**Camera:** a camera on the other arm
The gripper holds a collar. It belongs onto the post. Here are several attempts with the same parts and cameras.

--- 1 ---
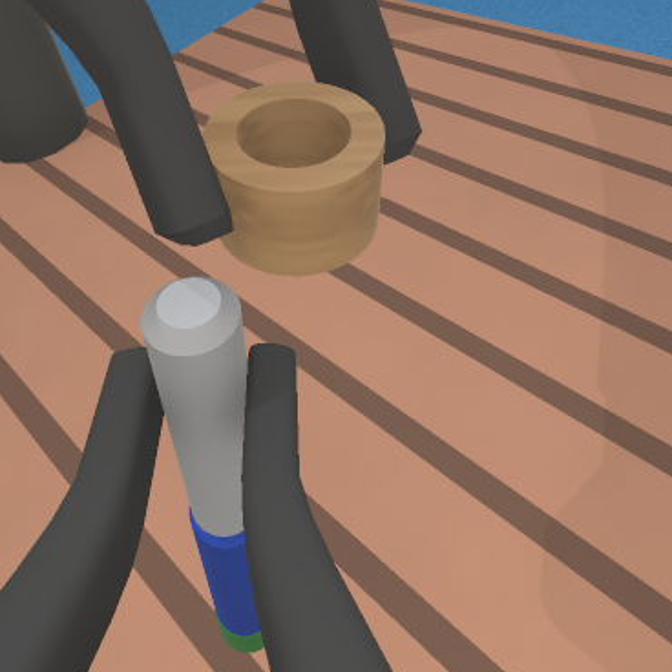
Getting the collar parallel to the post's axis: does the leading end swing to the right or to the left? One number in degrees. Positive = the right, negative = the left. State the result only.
-0.7
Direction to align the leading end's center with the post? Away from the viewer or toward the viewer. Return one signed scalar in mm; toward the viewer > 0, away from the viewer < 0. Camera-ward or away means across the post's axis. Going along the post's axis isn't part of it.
6.3
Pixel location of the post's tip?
(188, 302)
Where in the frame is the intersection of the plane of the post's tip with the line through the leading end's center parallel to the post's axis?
(297, 247)
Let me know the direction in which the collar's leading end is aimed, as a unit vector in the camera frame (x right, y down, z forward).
[0.03, 0.75, 0.66]

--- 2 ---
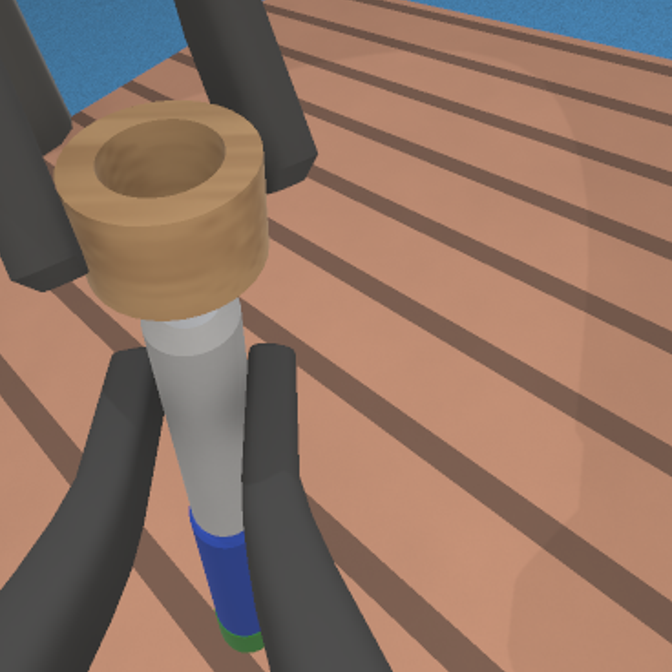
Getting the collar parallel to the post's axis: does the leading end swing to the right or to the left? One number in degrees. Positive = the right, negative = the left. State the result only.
0.0
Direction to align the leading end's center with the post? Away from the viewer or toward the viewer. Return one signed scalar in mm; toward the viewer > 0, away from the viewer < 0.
0.0
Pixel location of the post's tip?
(188, 302)
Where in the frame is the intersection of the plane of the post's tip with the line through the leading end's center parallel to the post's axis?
(188, 302)
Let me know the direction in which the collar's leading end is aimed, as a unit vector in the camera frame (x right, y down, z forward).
[0.02, 0.78, 0.63]

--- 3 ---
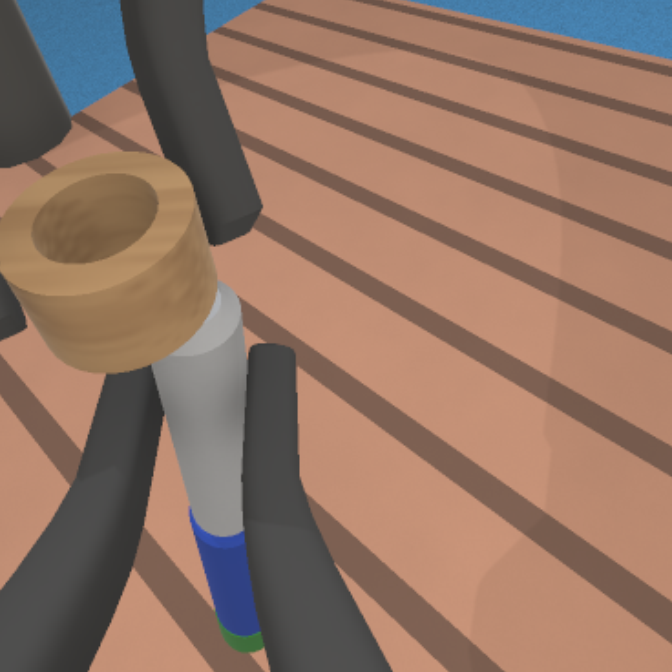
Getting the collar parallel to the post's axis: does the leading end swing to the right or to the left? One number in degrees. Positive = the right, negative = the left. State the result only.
-5.3
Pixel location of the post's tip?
(188, 302)
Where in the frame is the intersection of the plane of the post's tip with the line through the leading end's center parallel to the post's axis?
(136, 315)
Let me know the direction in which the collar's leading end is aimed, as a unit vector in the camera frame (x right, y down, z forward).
[0.10, 0.74, 0.66]

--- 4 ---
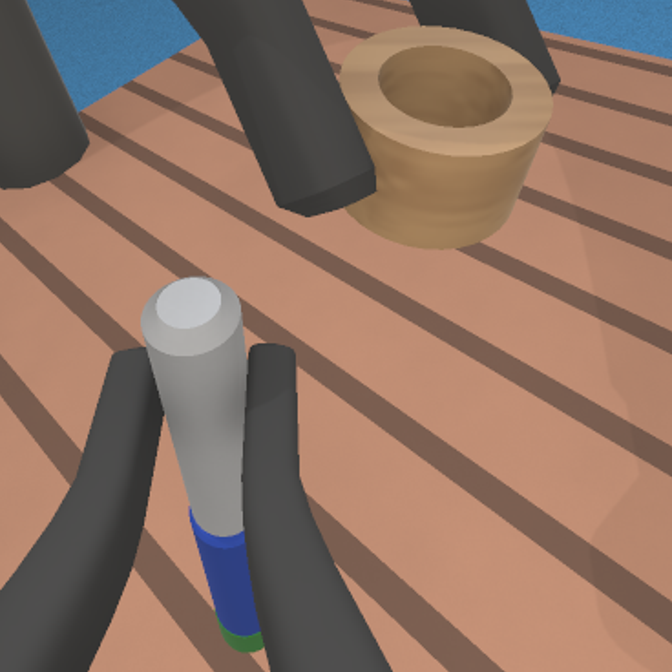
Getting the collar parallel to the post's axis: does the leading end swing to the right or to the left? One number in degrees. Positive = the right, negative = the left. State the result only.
2.9
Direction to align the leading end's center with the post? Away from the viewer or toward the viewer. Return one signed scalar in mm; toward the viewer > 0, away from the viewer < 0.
4.2
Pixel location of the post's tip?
(188, 302)
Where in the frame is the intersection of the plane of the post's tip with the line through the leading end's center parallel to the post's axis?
(409, 269)
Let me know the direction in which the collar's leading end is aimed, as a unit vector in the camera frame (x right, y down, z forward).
[-0.03, 0.70, 0.71]

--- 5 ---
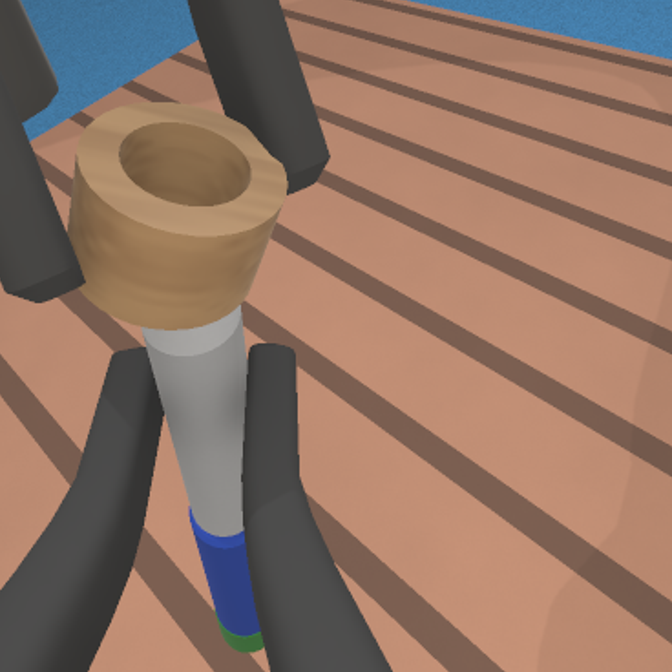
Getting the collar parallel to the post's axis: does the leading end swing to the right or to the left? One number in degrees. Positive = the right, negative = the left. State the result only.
17.9
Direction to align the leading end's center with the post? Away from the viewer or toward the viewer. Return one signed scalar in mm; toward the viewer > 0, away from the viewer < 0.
-1.1
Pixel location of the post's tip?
(188, 302)
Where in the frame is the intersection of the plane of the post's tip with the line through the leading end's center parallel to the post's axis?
(176, 313)
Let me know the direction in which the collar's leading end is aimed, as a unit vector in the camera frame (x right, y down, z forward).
[-0.29, 0.76, 0.58]

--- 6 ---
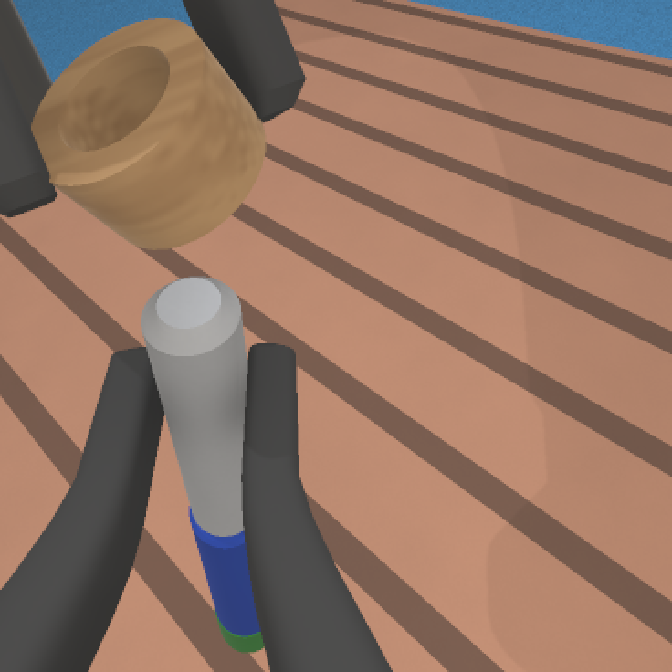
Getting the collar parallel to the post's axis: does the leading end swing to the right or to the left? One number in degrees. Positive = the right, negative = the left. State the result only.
-26.0
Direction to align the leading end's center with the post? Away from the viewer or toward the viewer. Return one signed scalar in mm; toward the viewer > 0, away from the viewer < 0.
5.0
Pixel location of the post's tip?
(188, 302)
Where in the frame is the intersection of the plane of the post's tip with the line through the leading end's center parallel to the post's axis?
(201, 265)
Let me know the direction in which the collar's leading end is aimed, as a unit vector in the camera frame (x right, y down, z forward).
[0.41, 0.53, 0.74]

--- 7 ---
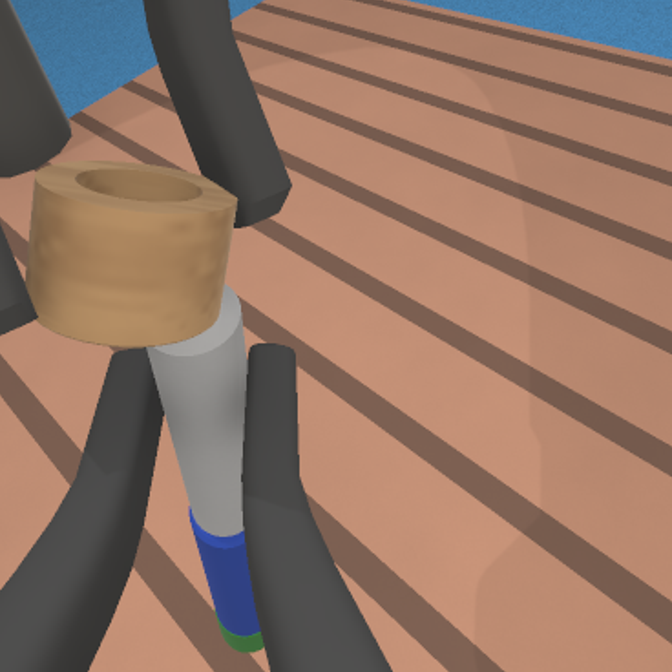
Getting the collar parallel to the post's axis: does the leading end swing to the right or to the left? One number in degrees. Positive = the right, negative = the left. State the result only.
19.3
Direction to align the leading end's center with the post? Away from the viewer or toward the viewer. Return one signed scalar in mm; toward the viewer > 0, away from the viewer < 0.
-3.1
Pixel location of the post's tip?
(188, 302)
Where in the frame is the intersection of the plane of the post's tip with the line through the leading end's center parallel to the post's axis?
(136, 341)
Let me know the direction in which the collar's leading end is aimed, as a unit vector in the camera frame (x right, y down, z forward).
[-0.17, 0.97, 0.19]

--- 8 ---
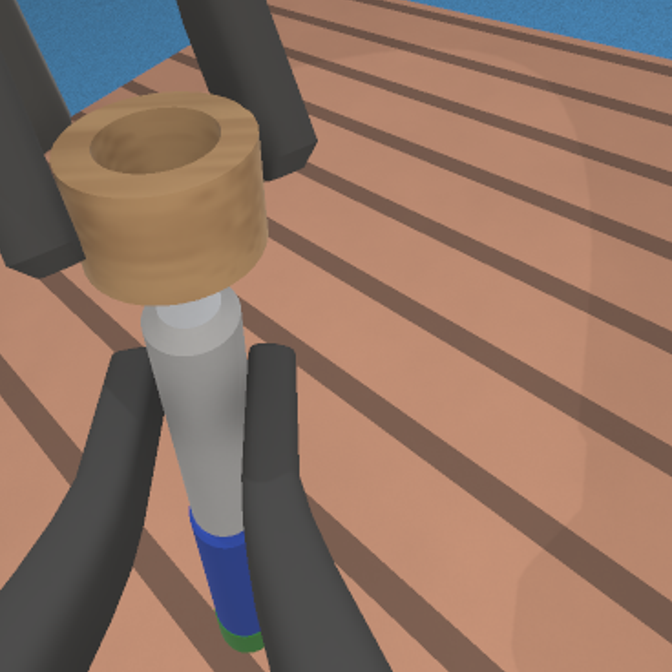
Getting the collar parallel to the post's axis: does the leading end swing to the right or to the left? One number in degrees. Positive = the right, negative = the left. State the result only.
-0.2
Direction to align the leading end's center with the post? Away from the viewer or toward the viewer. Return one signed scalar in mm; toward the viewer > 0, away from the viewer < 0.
0.0
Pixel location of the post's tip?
(188, 302)
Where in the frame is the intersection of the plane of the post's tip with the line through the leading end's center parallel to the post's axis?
(188, 302)
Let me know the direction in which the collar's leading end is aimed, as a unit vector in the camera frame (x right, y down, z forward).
[0.05, 0.83, 0.56]
